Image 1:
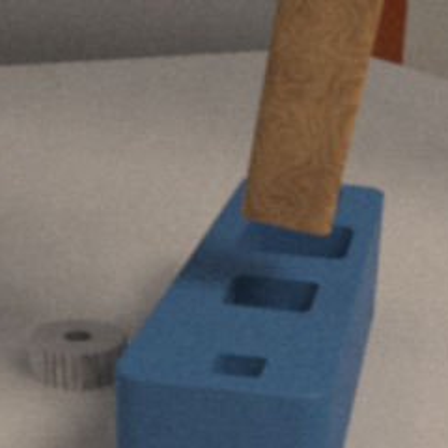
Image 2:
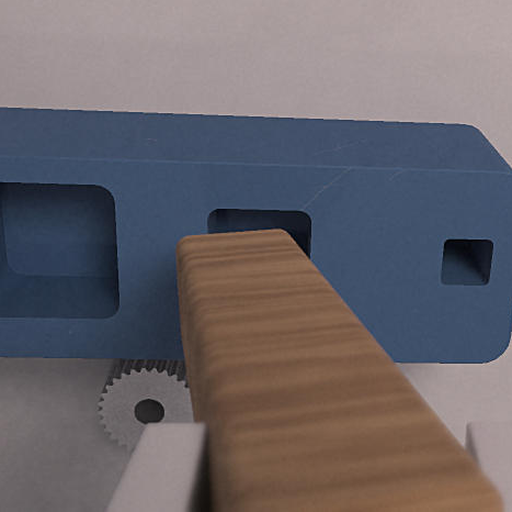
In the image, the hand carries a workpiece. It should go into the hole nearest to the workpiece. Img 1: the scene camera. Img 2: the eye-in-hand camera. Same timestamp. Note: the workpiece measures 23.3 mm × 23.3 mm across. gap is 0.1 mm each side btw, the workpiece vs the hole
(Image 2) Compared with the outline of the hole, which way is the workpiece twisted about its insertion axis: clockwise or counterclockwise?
It's twisted counterclockwise.
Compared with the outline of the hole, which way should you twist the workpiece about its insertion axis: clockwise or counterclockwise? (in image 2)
Twist it clockwise.
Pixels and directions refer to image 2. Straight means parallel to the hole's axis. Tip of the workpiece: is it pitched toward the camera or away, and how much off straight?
Away, 10°
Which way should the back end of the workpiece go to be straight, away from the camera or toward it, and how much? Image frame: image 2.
Away from the camera, 10 degrees.
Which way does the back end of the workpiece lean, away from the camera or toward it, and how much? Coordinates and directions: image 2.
Toward the camera, 10 degrees.
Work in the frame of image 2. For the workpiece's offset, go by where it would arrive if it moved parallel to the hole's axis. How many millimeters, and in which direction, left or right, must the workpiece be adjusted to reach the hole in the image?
4.0 mm, right
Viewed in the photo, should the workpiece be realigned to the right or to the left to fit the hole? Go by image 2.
Right
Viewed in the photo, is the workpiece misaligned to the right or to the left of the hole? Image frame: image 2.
Left
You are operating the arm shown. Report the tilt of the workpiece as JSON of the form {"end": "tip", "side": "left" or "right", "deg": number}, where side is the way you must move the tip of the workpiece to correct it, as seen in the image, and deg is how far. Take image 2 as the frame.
{"end": "tip", "side": "right", "deg": 9}
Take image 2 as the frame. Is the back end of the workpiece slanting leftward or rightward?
It slants rightward.
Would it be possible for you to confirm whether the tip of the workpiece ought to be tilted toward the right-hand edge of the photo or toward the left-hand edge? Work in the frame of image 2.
It ought to be tilted toward the right-hand edge.
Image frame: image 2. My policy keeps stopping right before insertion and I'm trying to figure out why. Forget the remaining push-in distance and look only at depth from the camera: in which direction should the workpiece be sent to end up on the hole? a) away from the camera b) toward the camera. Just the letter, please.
a
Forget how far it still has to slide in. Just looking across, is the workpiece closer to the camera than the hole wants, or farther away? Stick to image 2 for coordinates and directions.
closer
